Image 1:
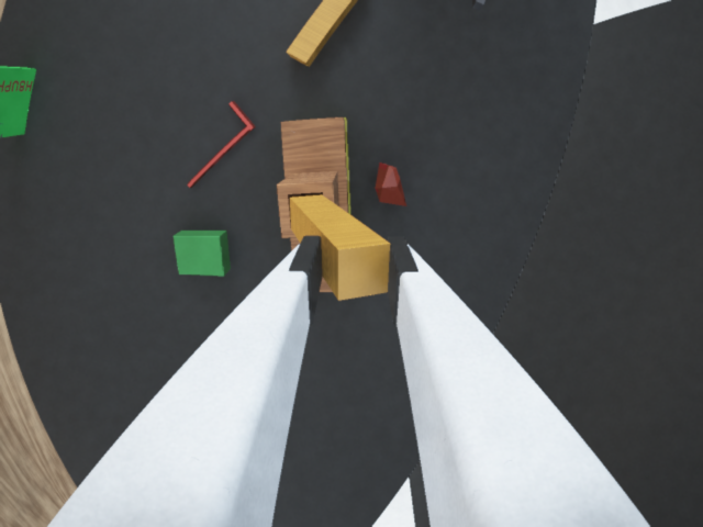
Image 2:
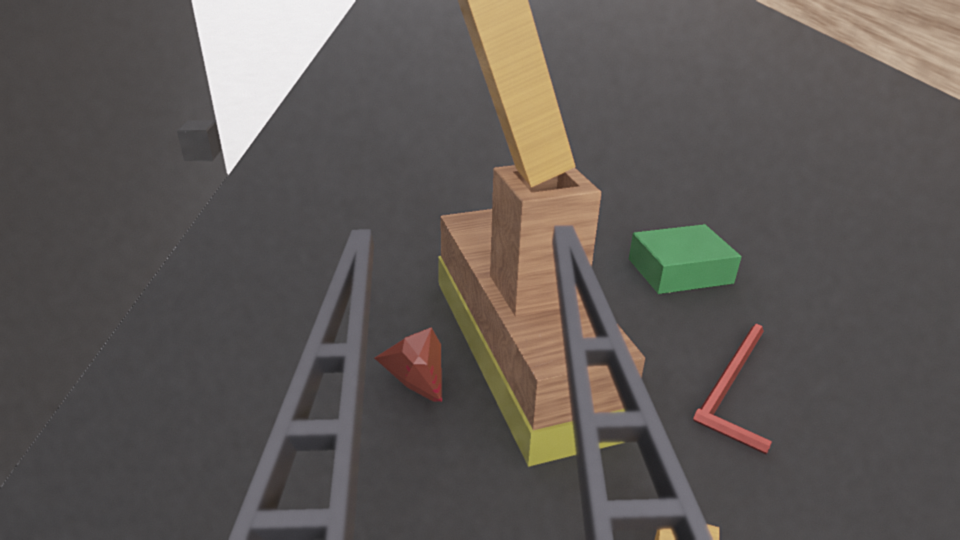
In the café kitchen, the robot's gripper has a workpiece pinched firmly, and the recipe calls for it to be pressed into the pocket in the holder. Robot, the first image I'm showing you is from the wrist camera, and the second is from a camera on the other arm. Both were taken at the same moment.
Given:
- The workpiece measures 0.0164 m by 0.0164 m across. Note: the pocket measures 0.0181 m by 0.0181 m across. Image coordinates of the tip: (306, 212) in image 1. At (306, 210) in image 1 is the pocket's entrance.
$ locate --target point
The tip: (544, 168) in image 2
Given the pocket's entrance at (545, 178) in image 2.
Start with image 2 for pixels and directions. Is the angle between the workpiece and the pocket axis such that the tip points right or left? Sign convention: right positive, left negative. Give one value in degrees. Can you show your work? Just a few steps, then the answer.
Tip at (544, 168)
50 mm back along its center line: (500, 29)
If it were straight, that would be at (556, 16)
The difference has a component of 54.6 px left
At about 3.28 px/mm, that's 54.6 / 3.28 = 16.6 mm
Its rear end leans asin(16.6 / 50) = 19° that way, so its tip points right
Final answer: +19
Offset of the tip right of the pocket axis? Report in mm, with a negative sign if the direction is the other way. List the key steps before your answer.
Tip at (544, 168), pocket at (545, 178)
Gap along the axis ≈ 4.2 mm
Pushed straight in, it lands at (544, 179)
Its miss has a component of 1.7 px left
Scale that way ≈ 2.86 px/mm
Offset = 1.7 / 2.86 = 0.6 mm
Final answer: -0.6
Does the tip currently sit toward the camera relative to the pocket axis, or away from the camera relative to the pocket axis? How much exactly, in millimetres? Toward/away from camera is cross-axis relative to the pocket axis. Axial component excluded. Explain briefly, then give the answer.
Image 2: tip at (544, 168), pocket at (545, 178)
Image 1: tip at (306, 212), pocket at (306, 210)
Let g be the gap along the axis, d the offset away from image 2's camera, and s the offset to the right in image 2
s ≈ -0.6 mm
In image 2 it looks 3.7 mm out along the axis: 0.91 g + 0.41 d = 3.7
In image 1 it looks 0.7 mm out along the axis: 0.26 g + 0.95 d + 0.17 s = 0.7
Solving: g = 4.2 mm, d = -0.3 mm
Final answer: Toward, 0.3 mm
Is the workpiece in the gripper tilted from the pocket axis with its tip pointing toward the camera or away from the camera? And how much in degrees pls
Away, 7 deg
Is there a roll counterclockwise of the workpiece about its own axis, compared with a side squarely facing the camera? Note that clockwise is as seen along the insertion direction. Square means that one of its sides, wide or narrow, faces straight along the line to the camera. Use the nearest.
Yes
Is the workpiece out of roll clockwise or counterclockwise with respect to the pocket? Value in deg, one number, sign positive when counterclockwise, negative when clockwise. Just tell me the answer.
-3
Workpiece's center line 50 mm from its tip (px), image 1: (337, 243)
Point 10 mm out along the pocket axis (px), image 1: (303, 215)
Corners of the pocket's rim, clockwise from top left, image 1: (287, 194), (322, 192), (325, 226), (290, 228)
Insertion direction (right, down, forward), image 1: [0.01, -0.37, 0.93]
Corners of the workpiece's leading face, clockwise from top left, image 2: (516, 168), (557, 149), (575, 167), (531, 187)
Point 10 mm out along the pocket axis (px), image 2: (547, 152)
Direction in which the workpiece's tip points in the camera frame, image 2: [0.33, 0.76, 0.57]
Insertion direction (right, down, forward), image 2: [-0.02, 0.84, 0.54]
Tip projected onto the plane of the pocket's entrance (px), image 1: (307, 210)
